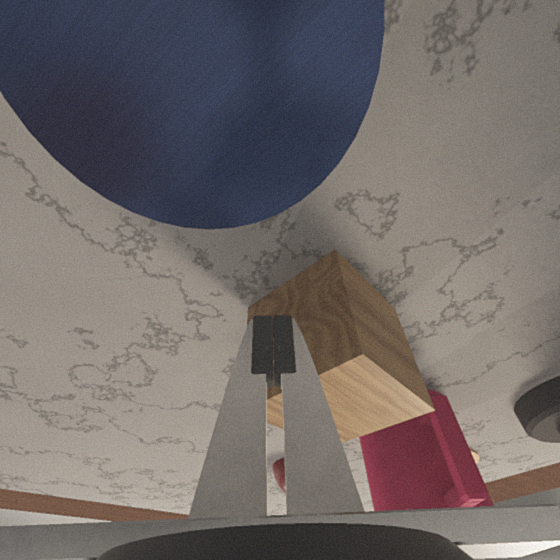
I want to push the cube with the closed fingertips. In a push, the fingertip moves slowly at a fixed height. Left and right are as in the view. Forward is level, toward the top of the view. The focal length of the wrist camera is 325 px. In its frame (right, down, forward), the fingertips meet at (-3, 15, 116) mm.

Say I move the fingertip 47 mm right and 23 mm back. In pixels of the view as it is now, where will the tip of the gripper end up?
(389, 356)

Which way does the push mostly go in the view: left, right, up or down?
right

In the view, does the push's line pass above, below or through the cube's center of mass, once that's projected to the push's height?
Above it

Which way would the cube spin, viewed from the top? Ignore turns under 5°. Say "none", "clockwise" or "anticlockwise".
clockwise
